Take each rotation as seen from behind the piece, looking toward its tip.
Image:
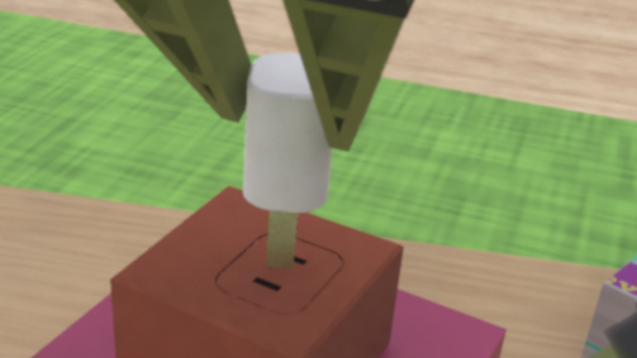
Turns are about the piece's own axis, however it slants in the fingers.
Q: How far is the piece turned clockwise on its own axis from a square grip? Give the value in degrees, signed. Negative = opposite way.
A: -22
